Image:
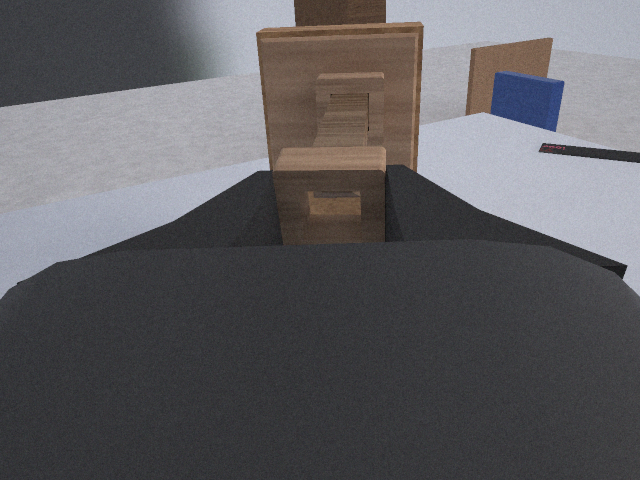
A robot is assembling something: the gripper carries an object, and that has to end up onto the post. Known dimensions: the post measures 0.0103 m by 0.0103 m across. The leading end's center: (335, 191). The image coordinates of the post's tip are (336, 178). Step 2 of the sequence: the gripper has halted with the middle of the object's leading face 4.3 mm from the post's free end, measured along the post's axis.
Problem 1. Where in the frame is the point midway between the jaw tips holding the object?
(332, 206)
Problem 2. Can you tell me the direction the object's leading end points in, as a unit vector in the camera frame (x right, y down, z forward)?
[0.12, -0.62, 0.77]
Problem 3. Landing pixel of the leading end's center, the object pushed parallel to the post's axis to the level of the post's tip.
(337, 182)
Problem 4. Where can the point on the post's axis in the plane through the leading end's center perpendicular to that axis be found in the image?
(335, 186)
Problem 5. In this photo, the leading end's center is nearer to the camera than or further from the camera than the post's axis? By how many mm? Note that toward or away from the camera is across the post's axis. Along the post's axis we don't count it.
further, 1.0 mm
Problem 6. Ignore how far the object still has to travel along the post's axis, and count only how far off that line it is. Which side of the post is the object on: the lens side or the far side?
the far side
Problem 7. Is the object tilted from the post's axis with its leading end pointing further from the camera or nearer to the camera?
nearer
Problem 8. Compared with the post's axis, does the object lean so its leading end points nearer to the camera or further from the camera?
nearer
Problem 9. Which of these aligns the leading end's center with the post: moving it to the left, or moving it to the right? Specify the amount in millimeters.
left, 0.3 mm
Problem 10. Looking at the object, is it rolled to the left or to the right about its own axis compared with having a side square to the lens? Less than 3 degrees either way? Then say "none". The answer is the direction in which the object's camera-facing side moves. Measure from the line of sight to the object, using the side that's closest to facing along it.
left
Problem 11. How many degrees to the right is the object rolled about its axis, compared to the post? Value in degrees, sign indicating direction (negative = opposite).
-1
